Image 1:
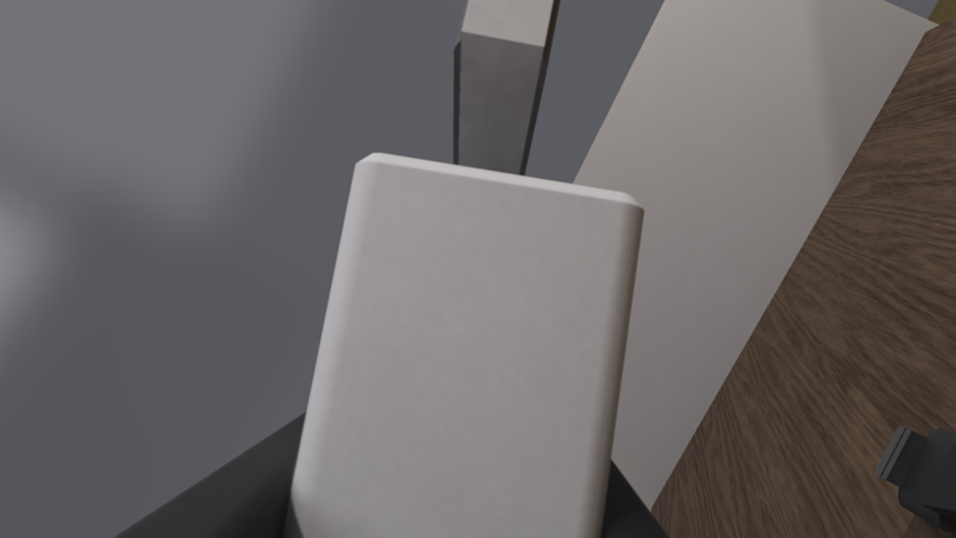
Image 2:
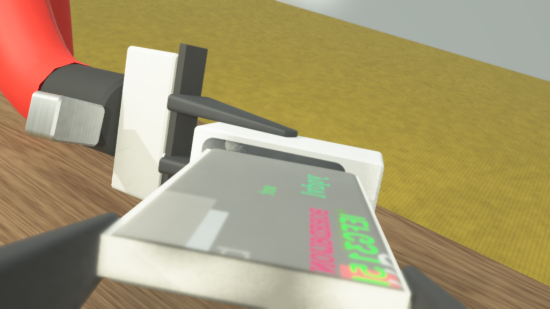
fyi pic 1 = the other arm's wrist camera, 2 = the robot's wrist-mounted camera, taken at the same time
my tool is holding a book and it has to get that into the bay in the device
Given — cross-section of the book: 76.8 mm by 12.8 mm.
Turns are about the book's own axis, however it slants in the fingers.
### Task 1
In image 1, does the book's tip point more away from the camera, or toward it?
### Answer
toward
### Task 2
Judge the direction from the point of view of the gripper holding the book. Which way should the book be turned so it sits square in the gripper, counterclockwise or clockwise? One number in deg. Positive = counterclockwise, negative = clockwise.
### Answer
0
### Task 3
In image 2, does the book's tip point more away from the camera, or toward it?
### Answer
away
